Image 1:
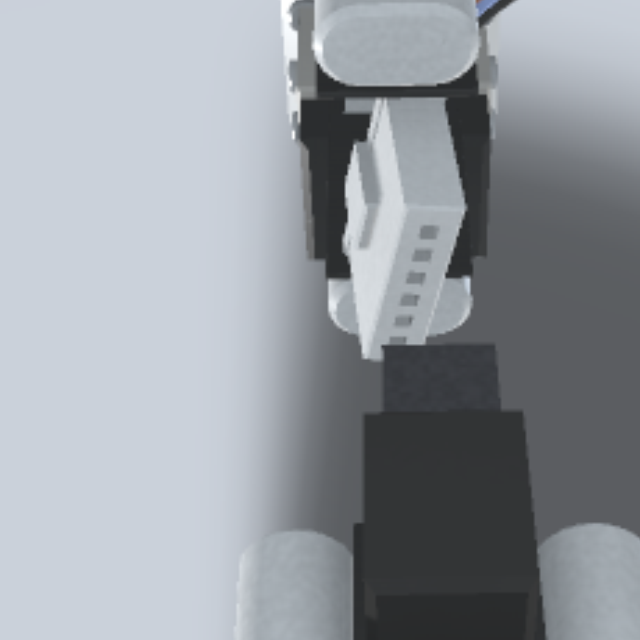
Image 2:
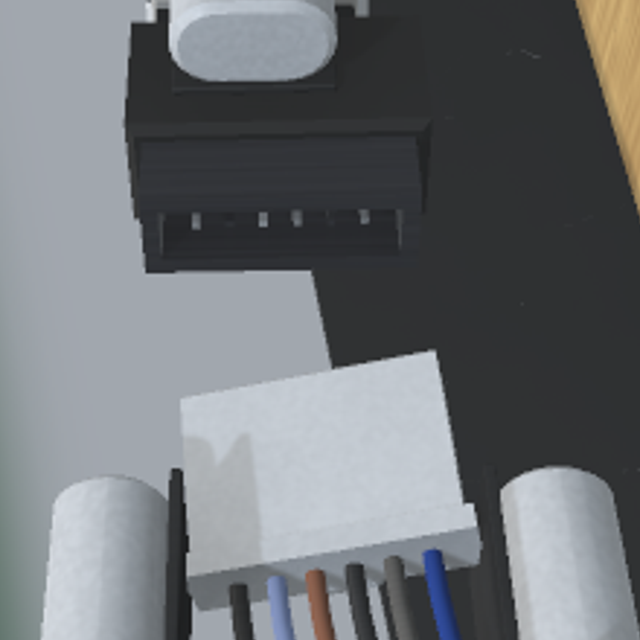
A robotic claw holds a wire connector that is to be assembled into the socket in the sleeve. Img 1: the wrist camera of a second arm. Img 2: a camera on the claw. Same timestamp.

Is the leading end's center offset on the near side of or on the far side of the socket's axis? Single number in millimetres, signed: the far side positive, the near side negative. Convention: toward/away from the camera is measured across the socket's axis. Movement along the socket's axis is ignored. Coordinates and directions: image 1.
-2.3
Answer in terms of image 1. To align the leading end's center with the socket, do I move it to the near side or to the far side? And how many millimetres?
2.3 mm to the far side
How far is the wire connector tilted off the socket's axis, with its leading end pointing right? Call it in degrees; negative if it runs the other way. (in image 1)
6
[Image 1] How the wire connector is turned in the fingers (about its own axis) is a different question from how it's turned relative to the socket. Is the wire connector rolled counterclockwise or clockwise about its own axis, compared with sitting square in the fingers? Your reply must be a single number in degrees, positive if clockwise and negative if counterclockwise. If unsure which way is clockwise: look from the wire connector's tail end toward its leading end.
-11
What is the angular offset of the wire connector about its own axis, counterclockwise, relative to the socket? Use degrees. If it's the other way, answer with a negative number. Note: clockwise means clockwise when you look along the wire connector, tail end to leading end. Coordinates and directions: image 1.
11
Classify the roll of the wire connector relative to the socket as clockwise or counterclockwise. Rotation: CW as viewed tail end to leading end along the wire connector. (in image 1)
counterclockwise
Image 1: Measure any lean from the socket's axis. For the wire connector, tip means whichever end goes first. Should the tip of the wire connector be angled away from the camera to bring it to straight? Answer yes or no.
no
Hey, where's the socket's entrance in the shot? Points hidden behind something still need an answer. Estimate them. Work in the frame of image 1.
(437, 443)
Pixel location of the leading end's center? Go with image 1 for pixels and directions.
(412, 289)
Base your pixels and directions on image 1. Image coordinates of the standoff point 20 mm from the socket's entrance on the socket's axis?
(429, 279)
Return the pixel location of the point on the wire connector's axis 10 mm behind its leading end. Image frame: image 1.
(399, 211)
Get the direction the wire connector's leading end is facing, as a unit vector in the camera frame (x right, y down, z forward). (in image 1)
[0.12, 0.73, -0.67]
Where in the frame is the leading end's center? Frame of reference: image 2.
(312, 390)
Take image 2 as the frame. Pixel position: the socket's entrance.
(280, 235)
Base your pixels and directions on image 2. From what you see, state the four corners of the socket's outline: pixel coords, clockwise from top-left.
(157, 214), (403, 208), (400, 255), (161, 260)
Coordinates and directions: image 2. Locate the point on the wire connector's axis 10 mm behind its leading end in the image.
(325, 496)
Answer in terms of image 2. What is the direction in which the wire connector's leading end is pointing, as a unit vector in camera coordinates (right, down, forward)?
[-0.08, -0.78, 0.62]
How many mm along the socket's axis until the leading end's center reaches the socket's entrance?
16.4 mm
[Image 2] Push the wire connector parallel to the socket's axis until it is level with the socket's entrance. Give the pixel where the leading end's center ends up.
(306, 247)
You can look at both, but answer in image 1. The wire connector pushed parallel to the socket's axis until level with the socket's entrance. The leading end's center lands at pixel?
(417, 426)
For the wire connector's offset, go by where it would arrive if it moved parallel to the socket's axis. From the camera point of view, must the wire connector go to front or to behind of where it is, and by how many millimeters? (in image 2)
To front, 1.7 mm
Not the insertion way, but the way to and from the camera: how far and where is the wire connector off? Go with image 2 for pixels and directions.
1.7 mm too far from the camera
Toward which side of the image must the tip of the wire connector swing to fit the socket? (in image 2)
Right
